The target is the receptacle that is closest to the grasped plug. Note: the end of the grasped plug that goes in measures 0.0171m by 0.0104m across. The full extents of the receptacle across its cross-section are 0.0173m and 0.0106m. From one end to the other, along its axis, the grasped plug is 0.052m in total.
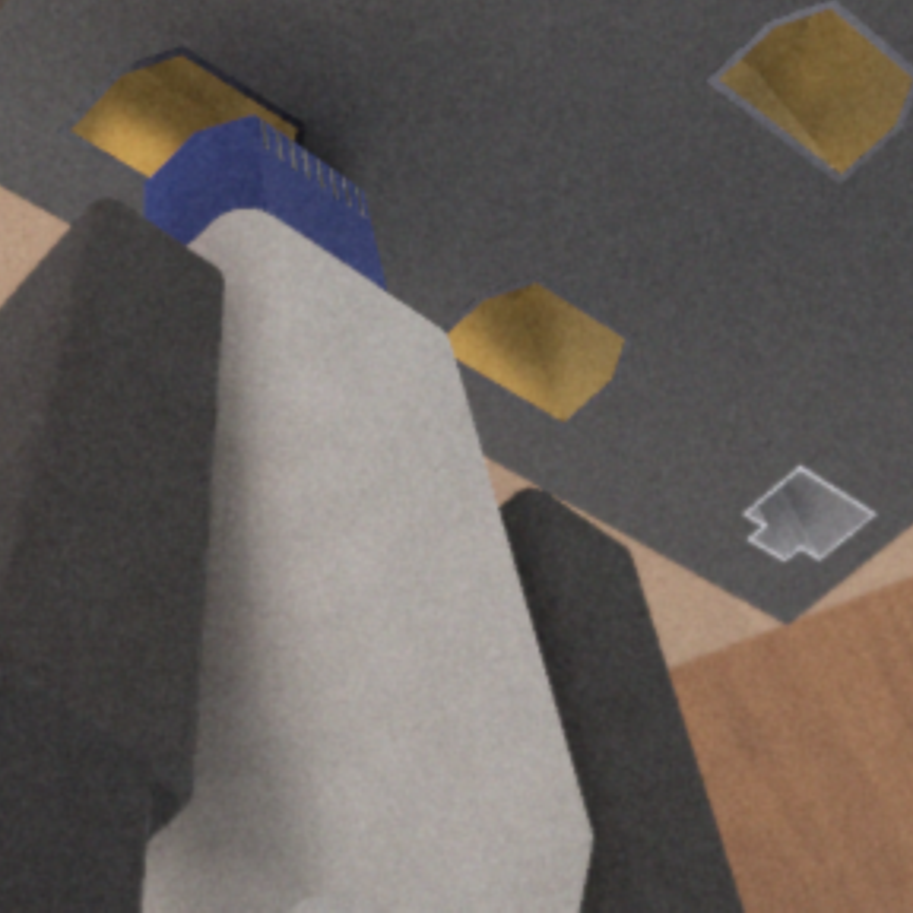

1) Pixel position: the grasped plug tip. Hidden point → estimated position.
(266, 193)

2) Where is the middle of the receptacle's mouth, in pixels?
(197, 137)

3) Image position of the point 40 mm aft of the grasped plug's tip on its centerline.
(334, 708)

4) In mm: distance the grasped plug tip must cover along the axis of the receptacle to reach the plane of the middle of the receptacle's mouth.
1.4 mm

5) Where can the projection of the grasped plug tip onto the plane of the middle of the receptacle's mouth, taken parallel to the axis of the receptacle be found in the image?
(264, 181)

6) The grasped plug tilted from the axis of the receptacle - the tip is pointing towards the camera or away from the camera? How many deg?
away, 2°

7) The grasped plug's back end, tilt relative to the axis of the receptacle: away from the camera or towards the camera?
towards

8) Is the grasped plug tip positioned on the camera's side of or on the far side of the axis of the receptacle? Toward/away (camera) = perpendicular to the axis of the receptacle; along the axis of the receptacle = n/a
far side

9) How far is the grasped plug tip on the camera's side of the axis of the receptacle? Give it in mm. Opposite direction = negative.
-5.5

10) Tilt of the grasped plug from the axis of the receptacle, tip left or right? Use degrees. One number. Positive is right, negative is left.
+2

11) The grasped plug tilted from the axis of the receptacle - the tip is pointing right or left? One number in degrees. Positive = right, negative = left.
+2

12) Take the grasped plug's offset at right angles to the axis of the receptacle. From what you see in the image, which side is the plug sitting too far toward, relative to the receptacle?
The right

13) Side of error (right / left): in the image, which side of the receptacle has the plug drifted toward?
Right
